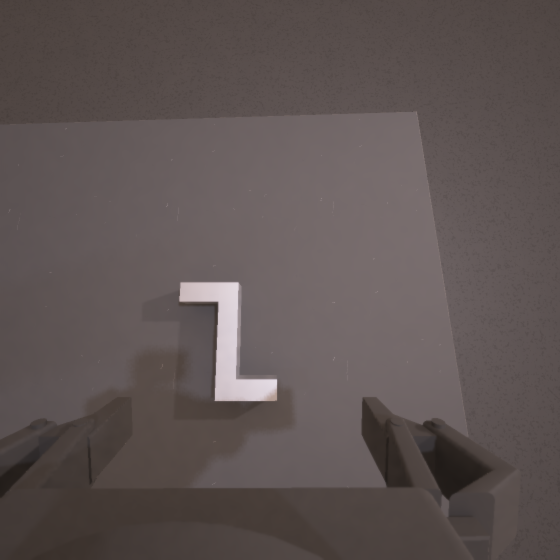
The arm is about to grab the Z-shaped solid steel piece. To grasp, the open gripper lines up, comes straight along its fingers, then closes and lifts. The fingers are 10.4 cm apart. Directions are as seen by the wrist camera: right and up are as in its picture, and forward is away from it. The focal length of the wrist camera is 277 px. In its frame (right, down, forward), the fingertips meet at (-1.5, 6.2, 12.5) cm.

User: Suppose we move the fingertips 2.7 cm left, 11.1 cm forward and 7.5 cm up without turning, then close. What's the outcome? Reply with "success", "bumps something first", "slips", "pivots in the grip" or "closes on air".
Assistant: closes on air

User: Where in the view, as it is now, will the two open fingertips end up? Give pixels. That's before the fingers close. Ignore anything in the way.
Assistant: (170, 263) and (292, 264)

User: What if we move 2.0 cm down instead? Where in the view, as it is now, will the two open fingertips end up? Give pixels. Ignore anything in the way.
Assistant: (132, 461) and (361, 461)

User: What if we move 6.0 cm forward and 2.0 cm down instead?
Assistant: (180, 401) and (335, 401)

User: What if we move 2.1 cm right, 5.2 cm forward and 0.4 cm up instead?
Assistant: (207, 370) and (369, 370)

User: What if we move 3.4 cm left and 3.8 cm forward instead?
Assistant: (107, 384) and (284, 384)
